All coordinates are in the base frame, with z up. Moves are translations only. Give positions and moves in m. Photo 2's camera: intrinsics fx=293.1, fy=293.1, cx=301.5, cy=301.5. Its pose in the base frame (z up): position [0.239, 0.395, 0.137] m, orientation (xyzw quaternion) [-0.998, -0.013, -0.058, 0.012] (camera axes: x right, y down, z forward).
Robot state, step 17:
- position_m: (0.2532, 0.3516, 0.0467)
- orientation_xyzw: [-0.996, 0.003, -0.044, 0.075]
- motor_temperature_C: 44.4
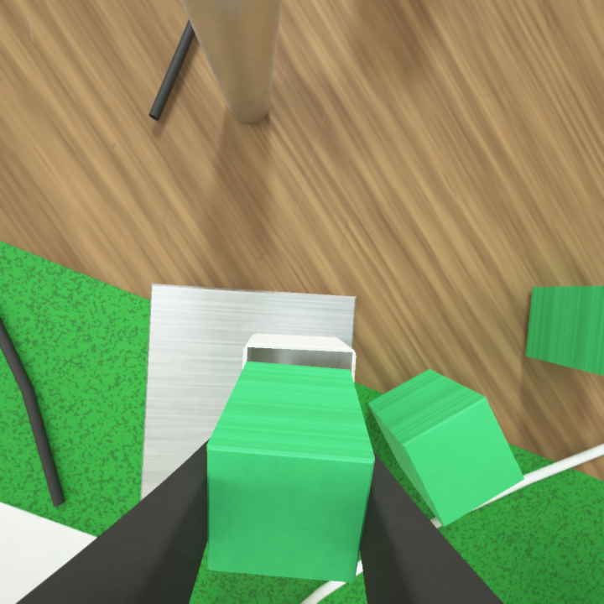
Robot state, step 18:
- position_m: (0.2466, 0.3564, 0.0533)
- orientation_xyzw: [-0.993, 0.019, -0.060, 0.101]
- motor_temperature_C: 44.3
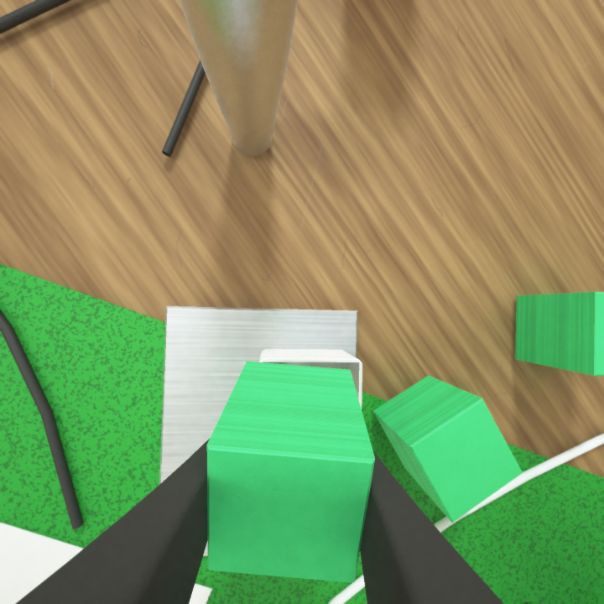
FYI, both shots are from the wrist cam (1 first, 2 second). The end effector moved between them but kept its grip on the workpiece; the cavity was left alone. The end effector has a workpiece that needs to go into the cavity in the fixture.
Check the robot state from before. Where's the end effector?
(0.2466, 0.3564, 0.0533)
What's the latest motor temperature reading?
44.3 C
